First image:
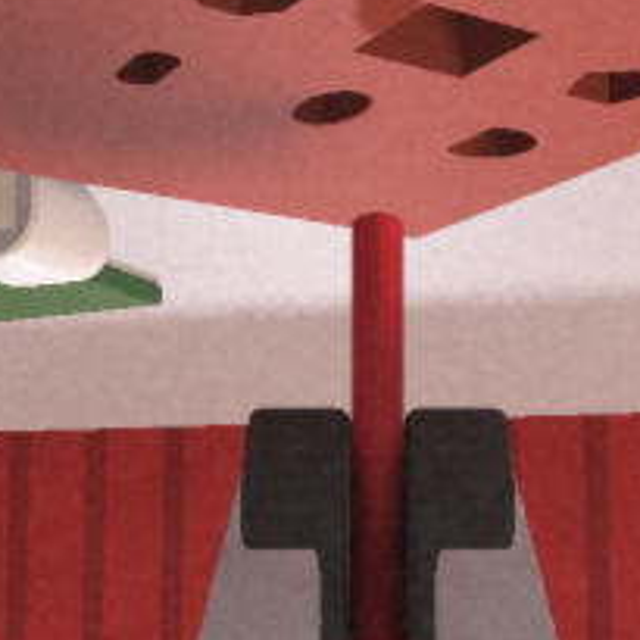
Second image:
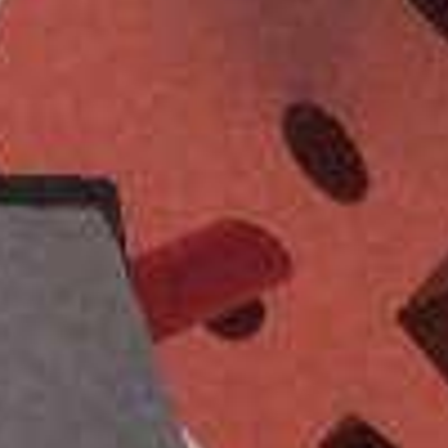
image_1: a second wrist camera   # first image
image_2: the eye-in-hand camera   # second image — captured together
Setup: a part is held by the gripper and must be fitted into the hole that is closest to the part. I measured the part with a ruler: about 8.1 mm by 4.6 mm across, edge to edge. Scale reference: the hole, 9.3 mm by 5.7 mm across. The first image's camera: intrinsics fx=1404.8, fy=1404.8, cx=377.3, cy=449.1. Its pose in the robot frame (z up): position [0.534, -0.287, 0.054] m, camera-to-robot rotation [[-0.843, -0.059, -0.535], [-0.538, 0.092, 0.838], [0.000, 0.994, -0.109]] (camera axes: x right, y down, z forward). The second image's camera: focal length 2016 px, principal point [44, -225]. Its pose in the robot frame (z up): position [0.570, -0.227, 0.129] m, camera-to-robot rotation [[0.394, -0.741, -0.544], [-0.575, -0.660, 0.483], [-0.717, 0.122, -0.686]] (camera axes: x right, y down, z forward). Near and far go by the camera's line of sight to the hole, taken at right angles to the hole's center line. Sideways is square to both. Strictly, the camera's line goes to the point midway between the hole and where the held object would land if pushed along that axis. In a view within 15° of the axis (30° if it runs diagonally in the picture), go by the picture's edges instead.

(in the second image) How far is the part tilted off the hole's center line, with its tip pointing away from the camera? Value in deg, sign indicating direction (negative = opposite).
0

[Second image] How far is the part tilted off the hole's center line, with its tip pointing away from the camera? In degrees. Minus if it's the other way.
0

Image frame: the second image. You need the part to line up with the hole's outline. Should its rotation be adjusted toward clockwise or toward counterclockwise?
It should be adjusted toward clockwise.

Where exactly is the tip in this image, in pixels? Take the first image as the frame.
[377, 225]

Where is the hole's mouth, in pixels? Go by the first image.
[331, 109]

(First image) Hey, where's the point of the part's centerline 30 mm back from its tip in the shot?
[377, 576]

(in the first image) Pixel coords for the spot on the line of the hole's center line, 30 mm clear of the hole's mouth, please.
[330, 447]

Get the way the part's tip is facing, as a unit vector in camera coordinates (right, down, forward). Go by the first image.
[0.00, -0.99, 0.11]

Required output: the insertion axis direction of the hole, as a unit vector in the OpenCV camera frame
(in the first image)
[0.00, -0.99, 0.11]

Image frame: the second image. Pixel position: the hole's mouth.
[324, 152]

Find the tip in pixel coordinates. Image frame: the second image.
[250, 252]

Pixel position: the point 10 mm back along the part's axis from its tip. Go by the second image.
[157, 293]

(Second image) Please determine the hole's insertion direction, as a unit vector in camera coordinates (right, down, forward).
[0.72, -0.12, 0.69]

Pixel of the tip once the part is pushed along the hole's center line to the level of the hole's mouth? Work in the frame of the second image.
[344, 211]

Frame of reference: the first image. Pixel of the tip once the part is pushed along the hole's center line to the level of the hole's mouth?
[377, 100]
